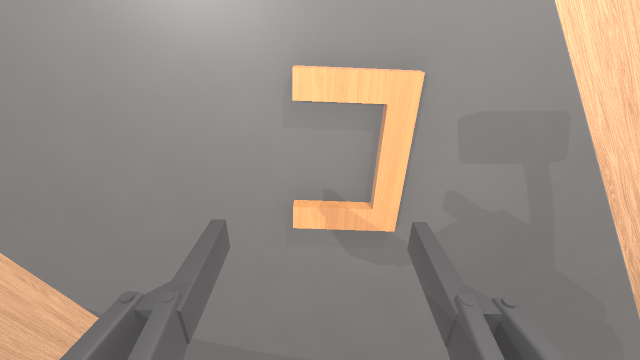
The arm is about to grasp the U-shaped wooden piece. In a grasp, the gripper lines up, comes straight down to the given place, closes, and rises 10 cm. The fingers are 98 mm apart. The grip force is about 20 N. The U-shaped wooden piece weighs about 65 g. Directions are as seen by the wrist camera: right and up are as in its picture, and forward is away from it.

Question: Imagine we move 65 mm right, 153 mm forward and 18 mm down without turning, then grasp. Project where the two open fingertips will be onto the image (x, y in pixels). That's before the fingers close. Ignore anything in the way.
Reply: [334, 224] and [427, 225]

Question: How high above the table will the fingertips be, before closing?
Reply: 4 mm

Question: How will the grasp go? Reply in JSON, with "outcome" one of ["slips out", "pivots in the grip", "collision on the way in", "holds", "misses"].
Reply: {"outcome": "collision on the way in"}
